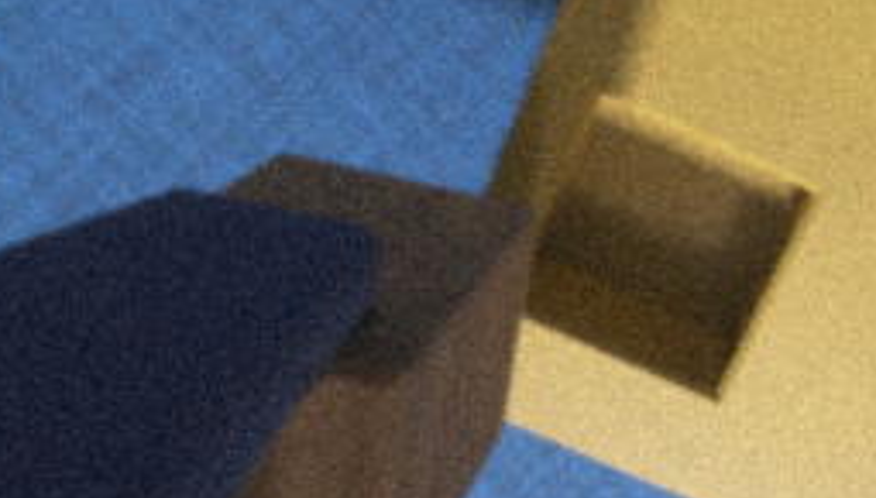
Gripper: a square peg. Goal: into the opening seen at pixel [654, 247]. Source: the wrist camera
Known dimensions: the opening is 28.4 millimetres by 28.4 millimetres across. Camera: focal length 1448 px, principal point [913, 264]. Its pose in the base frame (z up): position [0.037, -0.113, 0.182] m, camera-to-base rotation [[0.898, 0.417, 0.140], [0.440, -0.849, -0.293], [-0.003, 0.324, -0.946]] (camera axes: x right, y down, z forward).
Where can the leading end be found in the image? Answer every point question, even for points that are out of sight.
[399, 294]

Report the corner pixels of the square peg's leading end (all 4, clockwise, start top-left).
[297, 161], [530, 212], [496, 418], [273, 372]

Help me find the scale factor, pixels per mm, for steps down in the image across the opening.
8.1

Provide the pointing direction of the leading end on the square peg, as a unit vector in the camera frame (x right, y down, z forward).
[-0.03, -0.31, 0.95]

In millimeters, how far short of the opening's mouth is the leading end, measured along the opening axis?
12.1 mm

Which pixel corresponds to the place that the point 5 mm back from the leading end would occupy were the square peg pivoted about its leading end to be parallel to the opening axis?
[383, 310]

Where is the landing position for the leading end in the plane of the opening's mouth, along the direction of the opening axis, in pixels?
[434, 258]

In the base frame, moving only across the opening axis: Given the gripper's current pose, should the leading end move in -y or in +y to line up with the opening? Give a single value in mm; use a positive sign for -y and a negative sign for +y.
-12.8

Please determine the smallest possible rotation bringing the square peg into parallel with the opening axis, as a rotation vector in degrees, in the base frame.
[1, -1, 0]

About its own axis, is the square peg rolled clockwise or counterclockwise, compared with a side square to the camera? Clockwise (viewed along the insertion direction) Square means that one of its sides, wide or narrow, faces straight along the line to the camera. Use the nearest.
counterclockwise

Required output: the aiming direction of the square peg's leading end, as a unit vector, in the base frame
[-0.02, -0.02, -1.00]

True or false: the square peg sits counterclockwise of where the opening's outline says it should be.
True.

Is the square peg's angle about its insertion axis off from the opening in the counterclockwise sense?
Yes.

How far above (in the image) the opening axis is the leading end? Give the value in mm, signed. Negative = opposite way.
-1.5
